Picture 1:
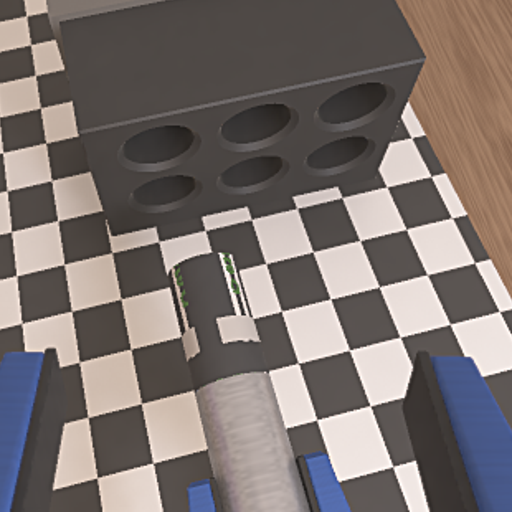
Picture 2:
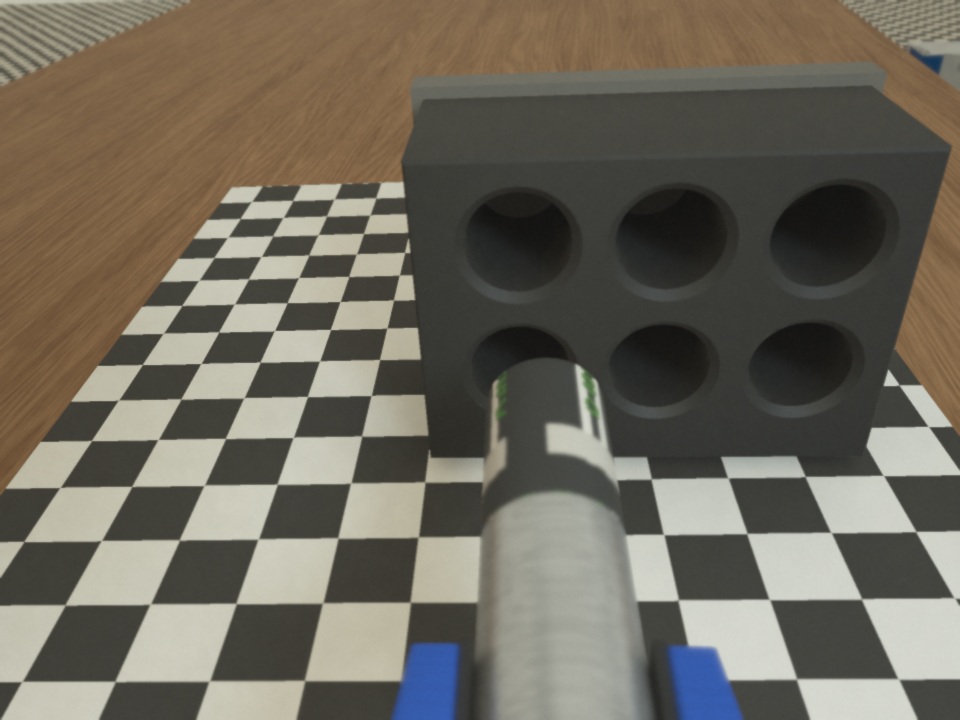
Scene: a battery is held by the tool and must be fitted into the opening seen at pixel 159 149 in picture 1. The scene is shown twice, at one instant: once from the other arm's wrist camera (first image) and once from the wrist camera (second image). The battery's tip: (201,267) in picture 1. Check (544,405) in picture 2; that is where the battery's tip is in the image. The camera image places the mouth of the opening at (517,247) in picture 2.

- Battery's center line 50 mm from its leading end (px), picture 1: (248,446)
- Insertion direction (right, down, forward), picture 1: [-0.21, -0.81, 0.54]
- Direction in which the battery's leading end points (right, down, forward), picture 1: [-0.22, -0.81, 0.55]
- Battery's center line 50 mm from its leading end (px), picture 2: (558,637)
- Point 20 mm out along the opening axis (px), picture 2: (517,295)
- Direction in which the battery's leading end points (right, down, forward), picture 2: [0.03, -0.54, 0.84]
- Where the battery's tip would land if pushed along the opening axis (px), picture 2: (541,311)
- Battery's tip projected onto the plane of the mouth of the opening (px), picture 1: (176,169)
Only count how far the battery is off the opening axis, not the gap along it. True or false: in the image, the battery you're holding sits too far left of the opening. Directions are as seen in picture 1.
False
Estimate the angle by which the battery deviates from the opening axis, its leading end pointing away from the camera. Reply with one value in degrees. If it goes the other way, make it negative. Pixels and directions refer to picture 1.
1
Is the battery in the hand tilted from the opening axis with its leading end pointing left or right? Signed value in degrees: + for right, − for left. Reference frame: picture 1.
-1
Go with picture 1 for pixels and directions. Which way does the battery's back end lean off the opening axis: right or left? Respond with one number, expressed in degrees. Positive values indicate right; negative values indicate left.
1
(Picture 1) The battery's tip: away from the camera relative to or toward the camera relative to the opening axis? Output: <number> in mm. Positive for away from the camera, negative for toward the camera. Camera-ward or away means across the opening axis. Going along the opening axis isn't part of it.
15
